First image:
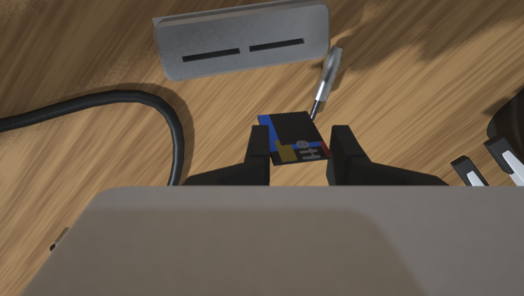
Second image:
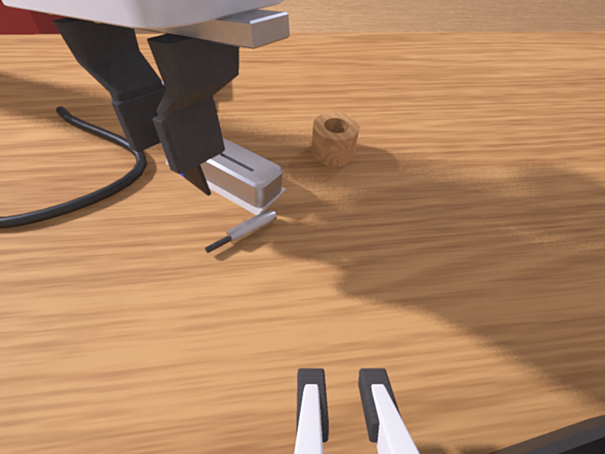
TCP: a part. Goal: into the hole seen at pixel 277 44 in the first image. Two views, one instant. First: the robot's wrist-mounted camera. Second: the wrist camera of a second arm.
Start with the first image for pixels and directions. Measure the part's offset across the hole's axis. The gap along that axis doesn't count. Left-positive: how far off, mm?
-2 mm
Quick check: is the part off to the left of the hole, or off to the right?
It's off to the right.
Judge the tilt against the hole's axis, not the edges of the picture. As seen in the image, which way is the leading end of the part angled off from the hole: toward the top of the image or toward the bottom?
top
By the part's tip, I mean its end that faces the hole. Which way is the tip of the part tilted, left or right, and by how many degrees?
Left, 2 degrees
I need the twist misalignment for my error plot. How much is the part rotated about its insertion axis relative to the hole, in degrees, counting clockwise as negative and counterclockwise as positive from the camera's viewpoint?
-6°
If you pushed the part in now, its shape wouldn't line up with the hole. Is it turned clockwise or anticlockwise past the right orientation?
It's turned clockwise past it.
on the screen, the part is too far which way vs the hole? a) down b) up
a
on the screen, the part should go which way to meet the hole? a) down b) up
b
